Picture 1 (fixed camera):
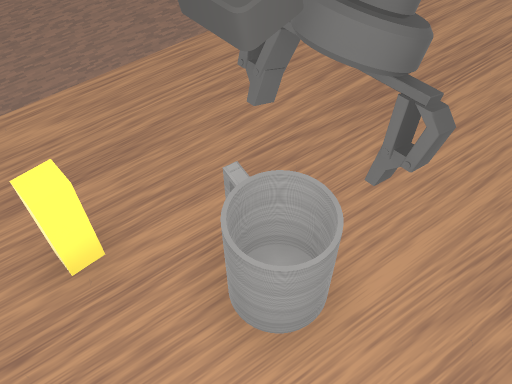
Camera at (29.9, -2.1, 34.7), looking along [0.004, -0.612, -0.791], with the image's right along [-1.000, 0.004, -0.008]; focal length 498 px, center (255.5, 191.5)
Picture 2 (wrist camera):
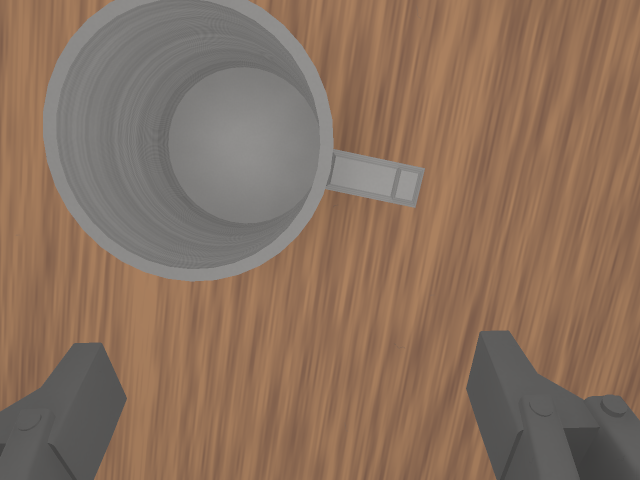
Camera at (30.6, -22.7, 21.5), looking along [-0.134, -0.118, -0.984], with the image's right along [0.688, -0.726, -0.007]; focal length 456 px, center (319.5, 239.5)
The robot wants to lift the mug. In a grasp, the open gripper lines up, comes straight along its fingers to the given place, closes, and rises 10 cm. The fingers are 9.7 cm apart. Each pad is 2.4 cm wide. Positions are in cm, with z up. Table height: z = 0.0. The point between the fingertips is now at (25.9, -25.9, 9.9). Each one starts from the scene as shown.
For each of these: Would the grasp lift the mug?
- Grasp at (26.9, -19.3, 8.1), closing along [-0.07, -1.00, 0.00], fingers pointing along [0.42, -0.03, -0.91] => Yes.
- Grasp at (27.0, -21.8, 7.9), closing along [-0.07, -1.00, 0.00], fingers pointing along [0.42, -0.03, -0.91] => No.
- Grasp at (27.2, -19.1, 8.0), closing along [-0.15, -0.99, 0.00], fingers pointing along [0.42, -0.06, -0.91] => Yes.
